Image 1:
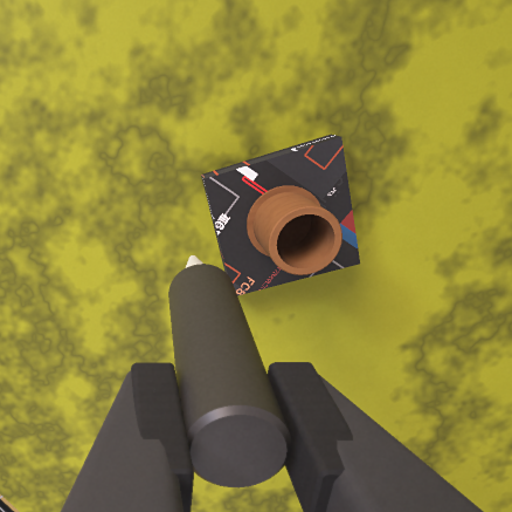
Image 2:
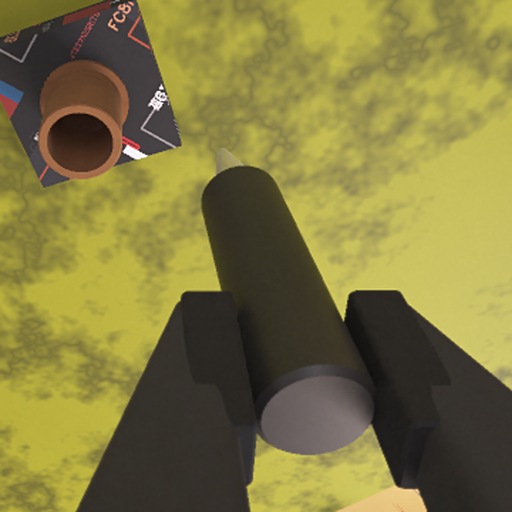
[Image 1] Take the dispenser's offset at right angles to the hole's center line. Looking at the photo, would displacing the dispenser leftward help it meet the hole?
No

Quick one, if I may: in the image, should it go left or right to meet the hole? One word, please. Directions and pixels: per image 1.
right

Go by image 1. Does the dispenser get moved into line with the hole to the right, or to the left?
right

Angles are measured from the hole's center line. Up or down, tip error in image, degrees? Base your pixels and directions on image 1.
Up 4°

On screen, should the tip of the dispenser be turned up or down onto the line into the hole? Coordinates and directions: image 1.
down

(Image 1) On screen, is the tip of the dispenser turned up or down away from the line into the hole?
up

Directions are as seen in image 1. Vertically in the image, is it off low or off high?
Low

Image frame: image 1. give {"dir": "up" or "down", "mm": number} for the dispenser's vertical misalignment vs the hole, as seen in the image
{"dir": "down", "mm": 3.0}
